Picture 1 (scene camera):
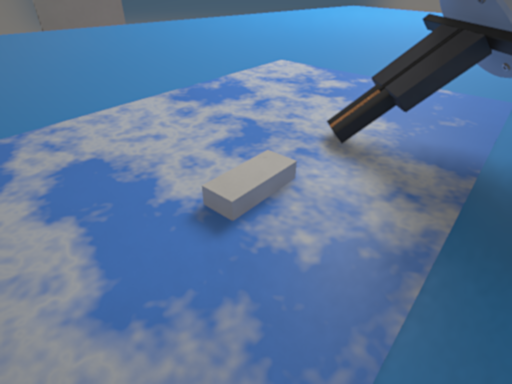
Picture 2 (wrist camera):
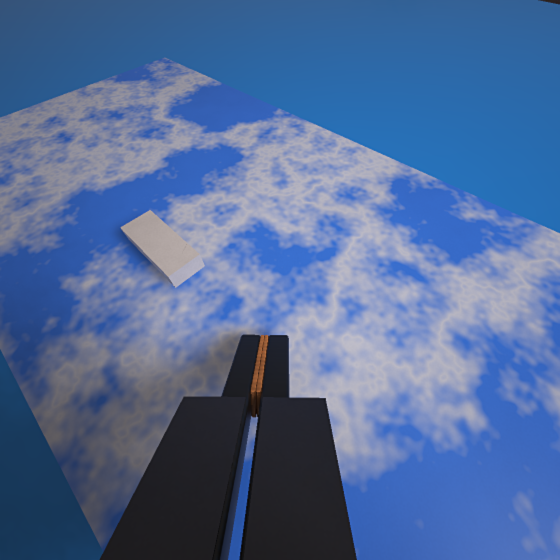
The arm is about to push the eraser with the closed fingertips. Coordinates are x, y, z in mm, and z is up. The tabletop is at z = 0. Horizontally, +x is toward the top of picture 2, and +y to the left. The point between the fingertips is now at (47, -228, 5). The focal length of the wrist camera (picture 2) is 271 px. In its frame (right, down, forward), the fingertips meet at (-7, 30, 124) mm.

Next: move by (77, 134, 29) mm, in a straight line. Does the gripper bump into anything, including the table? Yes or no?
No
